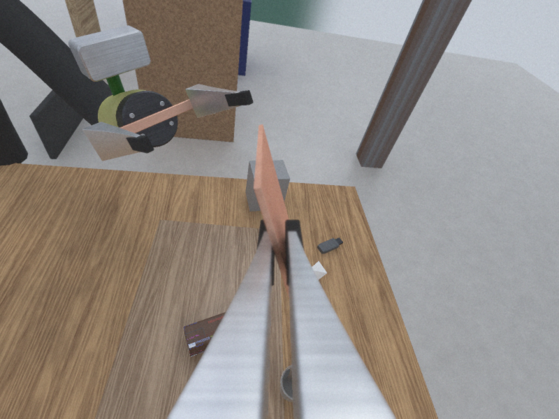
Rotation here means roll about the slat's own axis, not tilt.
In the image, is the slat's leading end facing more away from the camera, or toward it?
away
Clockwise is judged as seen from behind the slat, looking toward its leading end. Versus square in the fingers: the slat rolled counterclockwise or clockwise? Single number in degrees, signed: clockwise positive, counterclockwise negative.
-14.2
